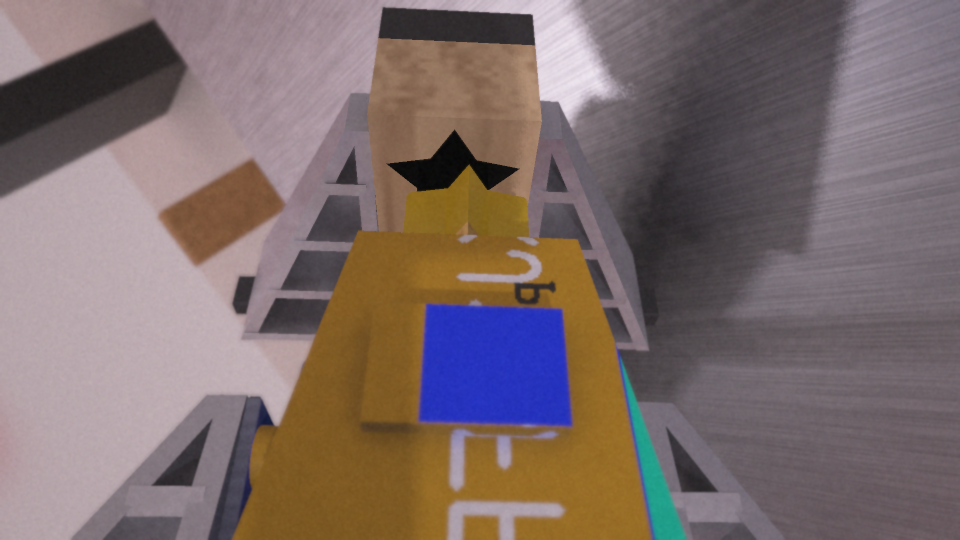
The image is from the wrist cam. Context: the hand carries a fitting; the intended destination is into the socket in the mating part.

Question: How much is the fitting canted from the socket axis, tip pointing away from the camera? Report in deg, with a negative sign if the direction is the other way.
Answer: 1
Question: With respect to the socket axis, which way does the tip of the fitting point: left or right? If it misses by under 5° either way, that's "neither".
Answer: neither
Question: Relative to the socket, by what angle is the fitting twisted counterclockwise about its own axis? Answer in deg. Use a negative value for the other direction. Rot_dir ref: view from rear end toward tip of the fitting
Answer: 0
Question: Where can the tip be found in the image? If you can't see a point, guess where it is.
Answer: (466, 207)
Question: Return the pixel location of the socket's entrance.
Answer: (452, 181)
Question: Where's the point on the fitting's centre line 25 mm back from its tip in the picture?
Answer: (463, 335)
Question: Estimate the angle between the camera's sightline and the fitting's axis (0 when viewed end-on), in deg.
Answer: 47°
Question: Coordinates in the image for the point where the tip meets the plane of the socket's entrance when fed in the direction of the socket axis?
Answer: (466, 174)
